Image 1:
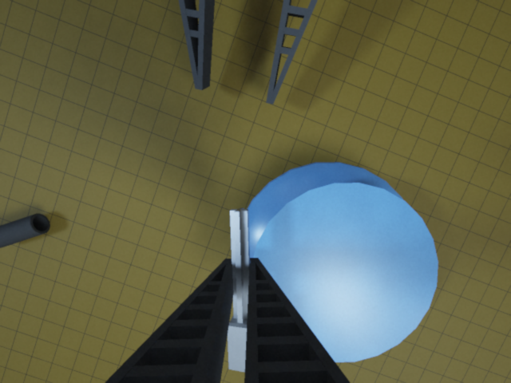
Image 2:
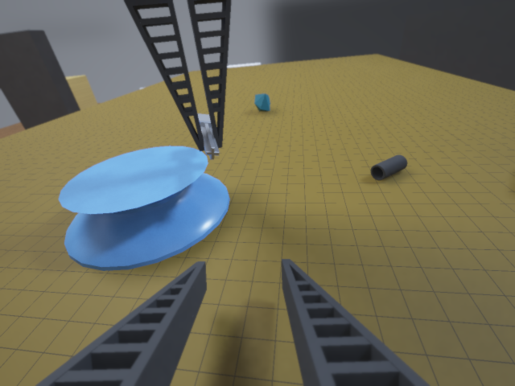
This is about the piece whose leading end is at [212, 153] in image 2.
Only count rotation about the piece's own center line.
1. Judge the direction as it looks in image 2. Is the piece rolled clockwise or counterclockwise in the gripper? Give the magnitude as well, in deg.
Clockwise, 15°

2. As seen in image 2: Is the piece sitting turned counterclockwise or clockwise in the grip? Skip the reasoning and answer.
Clockwise

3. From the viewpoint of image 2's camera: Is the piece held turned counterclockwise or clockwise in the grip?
Clockwise
